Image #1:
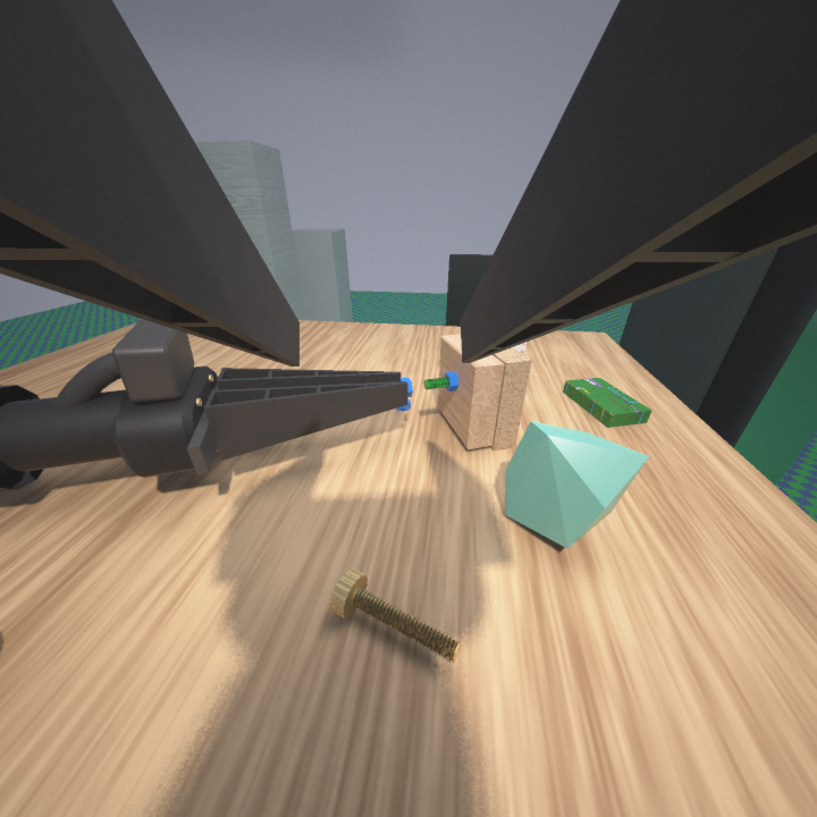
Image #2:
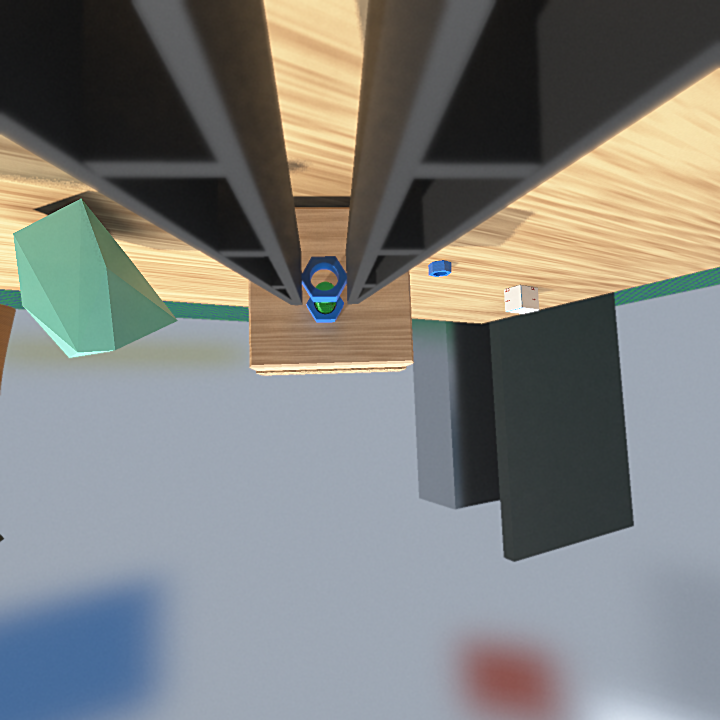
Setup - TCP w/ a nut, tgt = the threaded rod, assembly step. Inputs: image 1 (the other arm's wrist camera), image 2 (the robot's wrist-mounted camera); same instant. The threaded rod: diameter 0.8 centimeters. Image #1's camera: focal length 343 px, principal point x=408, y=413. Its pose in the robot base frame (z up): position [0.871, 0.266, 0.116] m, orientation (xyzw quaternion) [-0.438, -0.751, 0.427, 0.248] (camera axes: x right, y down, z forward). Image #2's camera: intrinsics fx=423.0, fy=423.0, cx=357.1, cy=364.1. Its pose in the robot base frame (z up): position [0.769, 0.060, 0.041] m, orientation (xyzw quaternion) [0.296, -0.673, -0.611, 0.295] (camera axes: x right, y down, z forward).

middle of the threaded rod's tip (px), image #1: x=425, y=384
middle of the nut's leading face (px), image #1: x=410, y=387
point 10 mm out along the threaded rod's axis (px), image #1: x=412, y=386
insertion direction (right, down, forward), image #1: [0.96, -0.14, 0.23]
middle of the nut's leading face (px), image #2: x=324, y=282
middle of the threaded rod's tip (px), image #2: x=325, y=292
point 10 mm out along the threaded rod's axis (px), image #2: x=325, y=284
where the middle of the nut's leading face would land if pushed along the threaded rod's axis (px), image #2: x=324, y=291
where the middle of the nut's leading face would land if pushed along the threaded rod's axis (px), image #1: x=425, y=385
